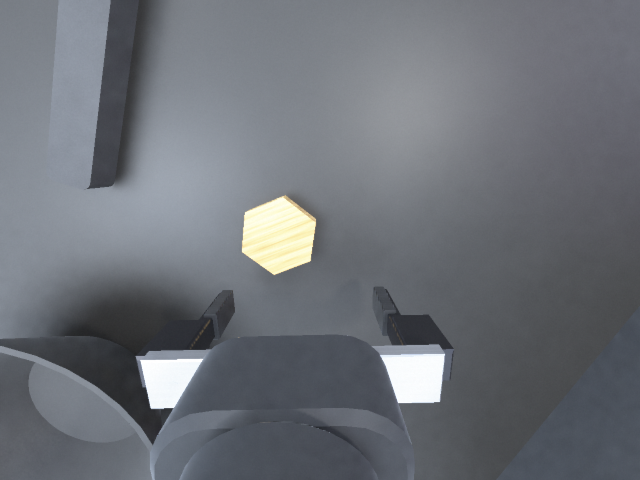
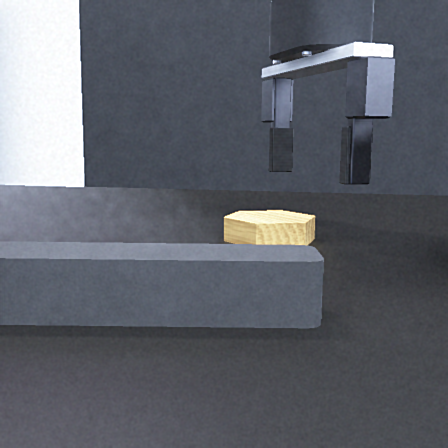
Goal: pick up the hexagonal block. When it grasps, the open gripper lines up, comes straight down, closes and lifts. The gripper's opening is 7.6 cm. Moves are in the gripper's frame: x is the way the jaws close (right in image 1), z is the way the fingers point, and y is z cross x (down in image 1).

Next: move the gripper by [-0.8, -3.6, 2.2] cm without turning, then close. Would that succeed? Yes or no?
Yes

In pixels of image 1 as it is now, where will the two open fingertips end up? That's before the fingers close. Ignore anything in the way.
[226, 228] and [354, 225]

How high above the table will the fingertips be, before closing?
0.8 cm

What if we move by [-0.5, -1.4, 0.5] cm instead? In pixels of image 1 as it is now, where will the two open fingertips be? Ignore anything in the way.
[224, 274] and [361, 270]

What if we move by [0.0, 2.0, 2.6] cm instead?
[248, 309] and [364, 307]

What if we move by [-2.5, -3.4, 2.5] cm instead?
[198, 231] and [324, 228]
